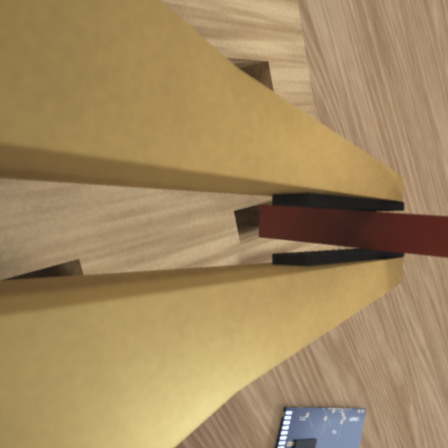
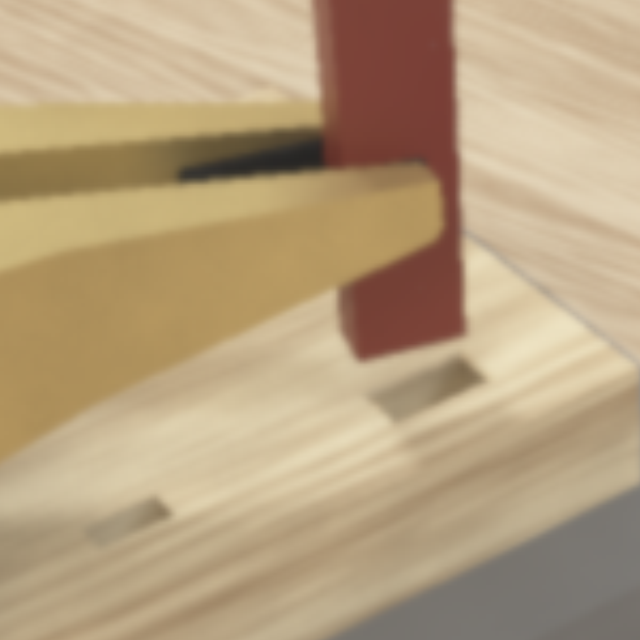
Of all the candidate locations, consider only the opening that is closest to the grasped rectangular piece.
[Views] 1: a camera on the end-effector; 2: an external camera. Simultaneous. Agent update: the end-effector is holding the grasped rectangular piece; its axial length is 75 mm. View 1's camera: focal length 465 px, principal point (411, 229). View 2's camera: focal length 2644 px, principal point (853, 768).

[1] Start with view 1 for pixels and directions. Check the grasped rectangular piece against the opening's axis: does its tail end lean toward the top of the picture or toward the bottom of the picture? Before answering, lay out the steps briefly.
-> Tip at (283, 221)
30 mm back along its center line: (376, 229)
If it were straight, that would be at (376, 220)
The difference has a component of 8.8 px toward the bottom of the picture
At about 4.21 px/mm, that's 8.8 / 4.21 = 2.1 mm
Its tail end leans asin(2.1 / 30) = 4° that way, so its tip points toward the top of the picture
So: Down

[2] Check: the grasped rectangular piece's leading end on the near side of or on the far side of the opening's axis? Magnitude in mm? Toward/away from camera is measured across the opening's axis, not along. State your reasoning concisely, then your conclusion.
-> View 1: tip at (283, 221), opening at (263, 218)
View 2: tip at (403, 337), opening at (428, 386)
Let g be the gap along the axis, d the offset away from view 1's camera, and s the offset downward in view 1
s ≈ 0.8 mm
In view 1 it looks 5.1 mm out along the axis: 0.68 g + 0.73 d = 5.1
In view 2 it looks -3.1 mm across the axis (right is positive): 0.94 d + 0.33 s = -3.1
Solving: g = 11.3 mm, d = -3.6 mm
So: 3.6 mm to the near side

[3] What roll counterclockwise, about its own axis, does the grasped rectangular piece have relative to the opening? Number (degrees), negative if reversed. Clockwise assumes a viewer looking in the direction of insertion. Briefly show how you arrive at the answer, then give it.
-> Across its tip, its midline runs from (282, 234) to (284, 208)
Matched to the opening, that would run from (285, 234) to (281, 208)
So it's rolled about 14° clockwise
So: -14

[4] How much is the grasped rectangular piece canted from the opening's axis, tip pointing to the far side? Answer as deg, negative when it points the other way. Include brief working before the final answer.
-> Tip at (283, 221)
30 mm back along its center line: (376, 229)
If it were straight, that would be at (376, 220)
The difference has a component of 0.5 px to the far side
At about 2.35 px/mm, that's 0.5 / 2.35 = 0.2 mm
Its tail end leans asin(0.2 / 30) = 0° that way
So: 0
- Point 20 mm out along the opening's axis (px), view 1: (317, 217)
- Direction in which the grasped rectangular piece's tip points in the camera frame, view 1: [-0.87, -0.07, 0.49]
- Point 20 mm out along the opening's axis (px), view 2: (418, 282)
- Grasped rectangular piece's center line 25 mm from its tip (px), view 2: (395, 207)
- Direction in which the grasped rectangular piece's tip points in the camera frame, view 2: [-0.08, 0.66, 0.74]
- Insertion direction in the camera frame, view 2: [-0.04, 0.71, 0.71]
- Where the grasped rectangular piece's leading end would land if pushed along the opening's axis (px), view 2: (409, 395)
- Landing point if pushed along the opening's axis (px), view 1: (254, 221)
